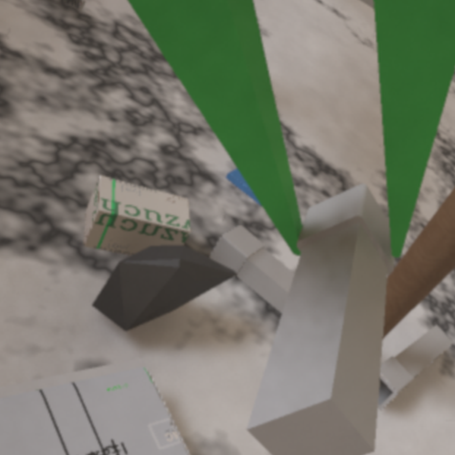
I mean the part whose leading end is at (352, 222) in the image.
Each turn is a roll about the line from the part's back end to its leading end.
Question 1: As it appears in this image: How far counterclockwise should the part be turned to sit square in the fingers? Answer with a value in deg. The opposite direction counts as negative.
-26

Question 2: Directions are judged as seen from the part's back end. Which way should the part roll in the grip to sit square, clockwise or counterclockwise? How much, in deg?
Clockwise, 26°

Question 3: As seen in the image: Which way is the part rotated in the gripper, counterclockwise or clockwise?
Counterclockwise
